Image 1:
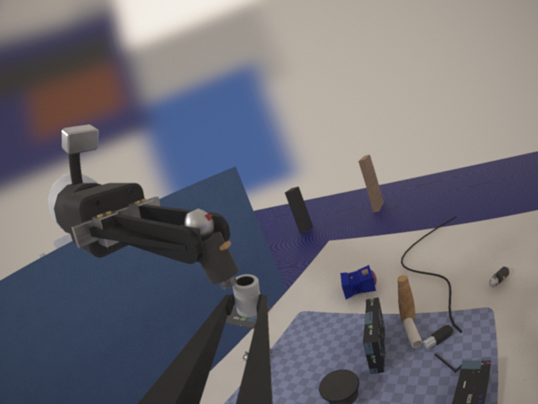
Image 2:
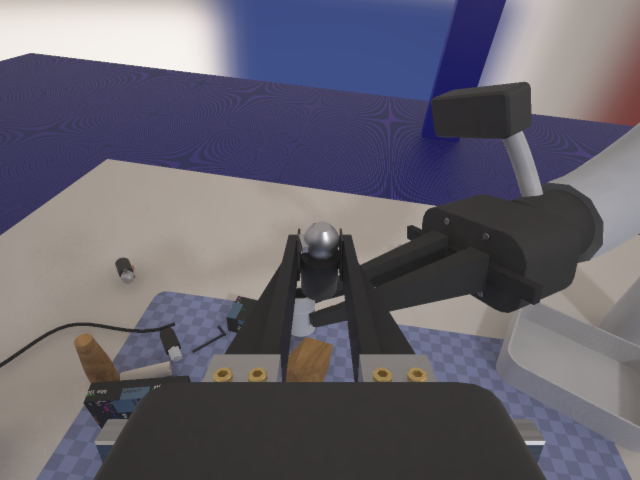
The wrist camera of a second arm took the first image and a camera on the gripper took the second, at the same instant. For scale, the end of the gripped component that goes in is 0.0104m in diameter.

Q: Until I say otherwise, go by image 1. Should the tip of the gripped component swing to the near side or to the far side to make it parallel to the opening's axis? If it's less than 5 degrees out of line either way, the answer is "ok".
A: far side
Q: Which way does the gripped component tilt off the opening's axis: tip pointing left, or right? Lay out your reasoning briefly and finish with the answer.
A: Tip at x=229, y=284
30 mm back along its center line: x=206, y=241
If it were straight, that would be at x=222, y=239
The difference has a component of 15.9 px left
At about 1.75 px/mm, that's 15.9 / 1.75 = 9.1 mm
Its back end leans asin(9.1 / 30) = 18° that way, so its tip points right
Answer: right
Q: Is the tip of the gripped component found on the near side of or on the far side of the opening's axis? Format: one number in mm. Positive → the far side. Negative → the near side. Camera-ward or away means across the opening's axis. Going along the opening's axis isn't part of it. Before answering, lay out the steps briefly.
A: Image 1: tip at x=229, y=284, opening at x=245, y=280
Image 2: tip at x=318, y=294, opening at x=300, y=293
Let g be the gap along the axis, d the offset away from image 1's camera, and s the offset to the right in image 1
s ≈ -9.8 mm
In image 1 it looks -1.3 mm out along the axis: 0.84 g + 0.54 d + 0.02 s = -1.3
In image 2 it looks -0.8 mm out along the axis: 0.86 g - 0.3 d + 0.41 s = -0.8
Solving: g = 2.0 mm, d = -5.1 mm
Answer: -5.1
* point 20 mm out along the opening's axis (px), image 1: x=241, y=252
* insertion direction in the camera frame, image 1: [0.08, 0.96, 0.27]
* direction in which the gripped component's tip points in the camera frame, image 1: [0.41, 0.91, 0.11]
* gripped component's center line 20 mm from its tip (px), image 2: x=319, y=269
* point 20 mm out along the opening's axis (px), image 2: x=299, y=260
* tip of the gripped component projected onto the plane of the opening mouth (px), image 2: x=318, y=297
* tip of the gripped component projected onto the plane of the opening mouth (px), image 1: x=230, y=287
